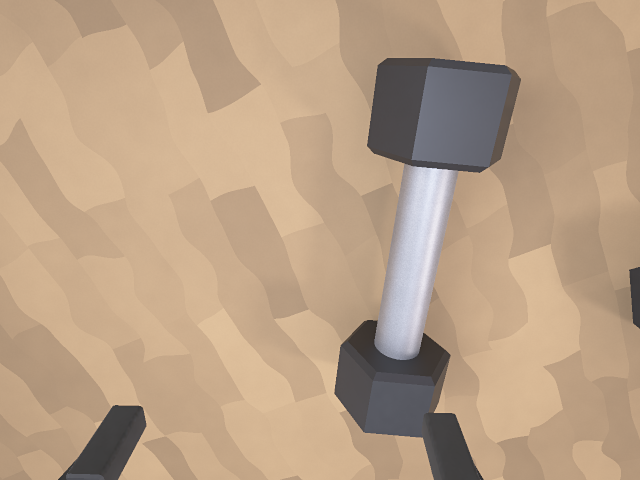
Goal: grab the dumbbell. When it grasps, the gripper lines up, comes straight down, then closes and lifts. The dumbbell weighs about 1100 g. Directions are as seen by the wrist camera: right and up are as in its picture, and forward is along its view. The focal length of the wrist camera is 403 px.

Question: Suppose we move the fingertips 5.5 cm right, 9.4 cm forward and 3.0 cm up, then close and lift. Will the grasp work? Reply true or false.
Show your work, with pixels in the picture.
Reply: Open fingertips: (345, 267) and (486, 269)
Their height above the table: 3.3 cm
Way in: clear.
The fingers overlap it by 0.5 cm from their tips.
They meet a corner or a slope.
That's too steep for friction to hold.
Answer: false

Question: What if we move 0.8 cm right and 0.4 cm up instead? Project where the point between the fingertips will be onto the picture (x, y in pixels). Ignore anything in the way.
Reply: (317, 402)

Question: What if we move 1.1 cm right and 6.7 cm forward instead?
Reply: (324, 346)

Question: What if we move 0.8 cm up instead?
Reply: (283, 387)

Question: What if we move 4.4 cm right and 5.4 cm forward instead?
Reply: (413, 355)

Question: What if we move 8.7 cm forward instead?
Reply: (300, 334)

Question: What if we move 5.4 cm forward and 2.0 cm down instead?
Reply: (296, 408)
